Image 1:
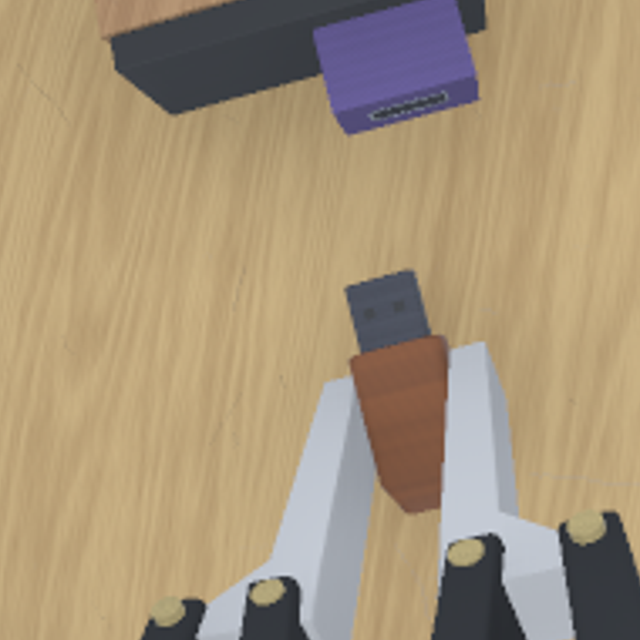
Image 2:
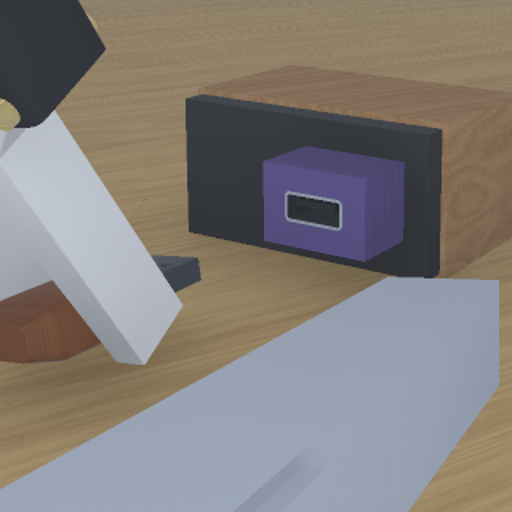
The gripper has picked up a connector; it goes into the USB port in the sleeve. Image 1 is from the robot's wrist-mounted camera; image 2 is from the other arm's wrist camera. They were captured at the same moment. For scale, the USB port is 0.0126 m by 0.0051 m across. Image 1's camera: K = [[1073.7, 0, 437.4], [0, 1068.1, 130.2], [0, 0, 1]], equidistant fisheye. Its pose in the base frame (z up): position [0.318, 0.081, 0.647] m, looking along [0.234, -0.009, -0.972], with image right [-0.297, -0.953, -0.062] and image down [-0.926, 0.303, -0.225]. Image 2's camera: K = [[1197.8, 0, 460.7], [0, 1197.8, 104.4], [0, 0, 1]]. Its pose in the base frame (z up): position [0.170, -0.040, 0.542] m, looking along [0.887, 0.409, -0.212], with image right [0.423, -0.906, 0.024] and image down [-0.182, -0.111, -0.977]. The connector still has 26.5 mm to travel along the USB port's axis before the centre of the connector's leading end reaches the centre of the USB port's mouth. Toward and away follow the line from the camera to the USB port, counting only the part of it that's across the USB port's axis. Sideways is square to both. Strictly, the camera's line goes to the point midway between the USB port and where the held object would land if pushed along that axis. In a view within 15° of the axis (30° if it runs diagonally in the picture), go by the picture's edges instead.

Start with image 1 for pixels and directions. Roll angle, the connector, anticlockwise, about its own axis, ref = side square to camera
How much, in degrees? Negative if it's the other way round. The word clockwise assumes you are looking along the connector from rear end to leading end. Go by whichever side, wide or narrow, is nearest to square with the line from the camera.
13
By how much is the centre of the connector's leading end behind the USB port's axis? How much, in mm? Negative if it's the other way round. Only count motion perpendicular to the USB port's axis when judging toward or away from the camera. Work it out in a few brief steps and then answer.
Image 1: leading end at (379, 278), USB port at (409, 106)
Image 2: leading end at (175, 267), USB port at (313, 210)
Let g be the gap along the axis, d the offset away from image 1's camera, and s the offset to the right in image 1
s ≈ -12.3 mm
In image 1 it looks 27.3 mm out along the axis: 0.97 g + 0.26 d + 0.01 s = 27.3
In image 2 it looks -0.8 mm across the axis (down is positive): 0.85 d + 0.53 s = -0.8
Solving: g = 26.5 mm, d = 6.7 mm
Final answer: 6.7
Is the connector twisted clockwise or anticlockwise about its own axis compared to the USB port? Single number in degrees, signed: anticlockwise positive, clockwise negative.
8
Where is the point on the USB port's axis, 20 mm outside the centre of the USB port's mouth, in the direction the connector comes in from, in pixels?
(438, 218)
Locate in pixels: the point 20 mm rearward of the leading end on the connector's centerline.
(408, 390)
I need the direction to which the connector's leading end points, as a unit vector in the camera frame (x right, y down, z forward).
[-0.25, -0.94, 0.23]
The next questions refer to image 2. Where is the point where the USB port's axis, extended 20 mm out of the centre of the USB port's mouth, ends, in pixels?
(251, 238)
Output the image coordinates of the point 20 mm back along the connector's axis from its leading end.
(98, 301)
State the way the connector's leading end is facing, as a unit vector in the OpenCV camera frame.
[0.46, -0.18, 0.87]
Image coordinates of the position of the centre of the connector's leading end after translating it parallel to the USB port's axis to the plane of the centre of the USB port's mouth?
(262, 229)
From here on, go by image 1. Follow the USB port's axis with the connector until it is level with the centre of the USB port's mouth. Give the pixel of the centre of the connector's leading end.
(342, 134)
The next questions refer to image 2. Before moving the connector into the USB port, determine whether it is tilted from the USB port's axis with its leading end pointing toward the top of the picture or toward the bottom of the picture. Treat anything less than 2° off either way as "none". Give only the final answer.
none
